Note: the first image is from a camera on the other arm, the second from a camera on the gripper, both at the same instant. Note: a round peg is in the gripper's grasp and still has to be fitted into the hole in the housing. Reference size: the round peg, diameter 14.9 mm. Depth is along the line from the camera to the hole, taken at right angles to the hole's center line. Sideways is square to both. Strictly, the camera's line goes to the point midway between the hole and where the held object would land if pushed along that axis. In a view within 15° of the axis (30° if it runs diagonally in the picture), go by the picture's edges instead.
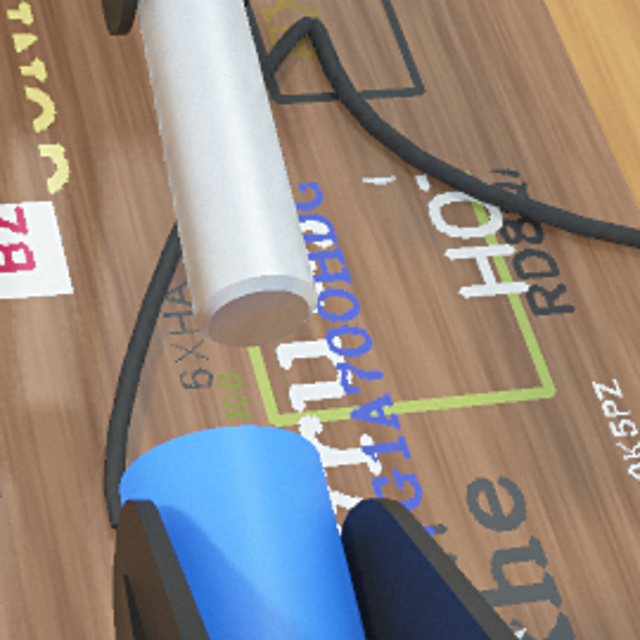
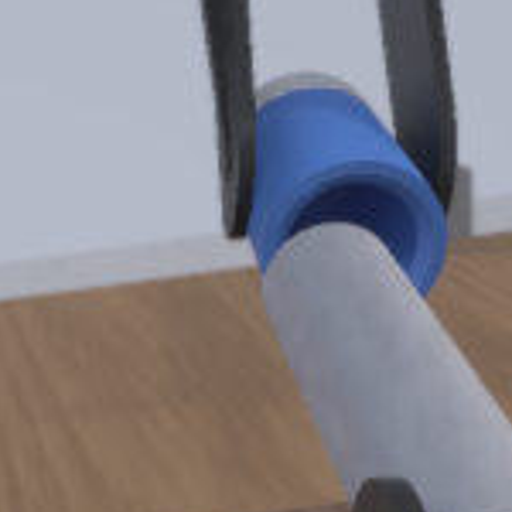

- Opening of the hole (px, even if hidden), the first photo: (218, 478)
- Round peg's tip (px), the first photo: (257, 320)
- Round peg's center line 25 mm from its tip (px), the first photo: (224, 169)
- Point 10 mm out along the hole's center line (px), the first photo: (205, 407)
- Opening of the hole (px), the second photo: (354, 250)
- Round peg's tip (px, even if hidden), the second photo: (327, 283)
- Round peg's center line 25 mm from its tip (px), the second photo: (375, 368)
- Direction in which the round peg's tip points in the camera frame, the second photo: [0.02, -0.45, 0.89]
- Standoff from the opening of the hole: 20.4 mm
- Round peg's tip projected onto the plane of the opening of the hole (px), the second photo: (297, 221)
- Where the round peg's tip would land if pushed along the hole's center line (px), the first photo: (290, 460)
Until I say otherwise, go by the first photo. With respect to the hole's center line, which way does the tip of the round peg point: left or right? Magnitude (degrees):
0.5° left
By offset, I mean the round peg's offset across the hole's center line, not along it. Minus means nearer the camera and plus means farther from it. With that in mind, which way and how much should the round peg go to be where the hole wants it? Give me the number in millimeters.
+1.0 mm
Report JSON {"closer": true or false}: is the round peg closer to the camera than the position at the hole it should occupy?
{"closer": true}
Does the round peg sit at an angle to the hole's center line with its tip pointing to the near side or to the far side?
Far side
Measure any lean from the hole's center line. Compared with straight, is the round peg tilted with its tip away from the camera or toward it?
It's tilted with its tip away from the camera.
